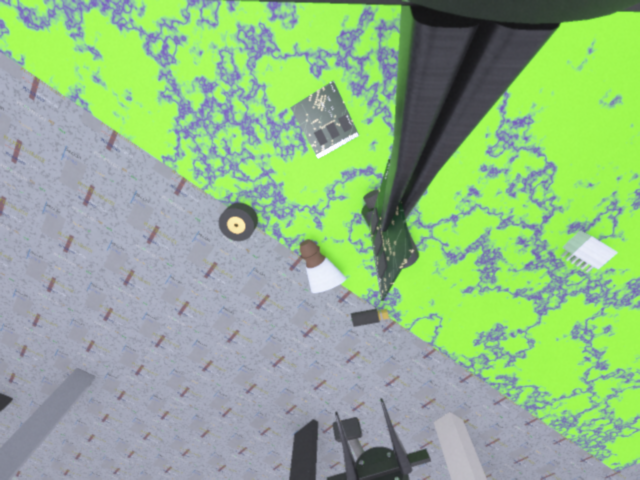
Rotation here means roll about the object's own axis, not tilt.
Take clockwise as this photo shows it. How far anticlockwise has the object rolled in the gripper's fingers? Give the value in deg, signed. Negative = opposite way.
5.7
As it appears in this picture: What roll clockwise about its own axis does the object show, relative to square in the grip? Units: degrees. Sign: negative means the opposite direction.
-5.7
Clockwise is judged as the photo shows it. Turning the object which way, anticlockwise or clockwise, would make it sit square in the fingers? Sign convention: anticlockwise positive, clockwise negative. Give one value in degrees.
-5.7
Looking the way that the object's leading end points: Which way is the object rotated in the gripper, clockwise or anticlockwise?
anticlockwise
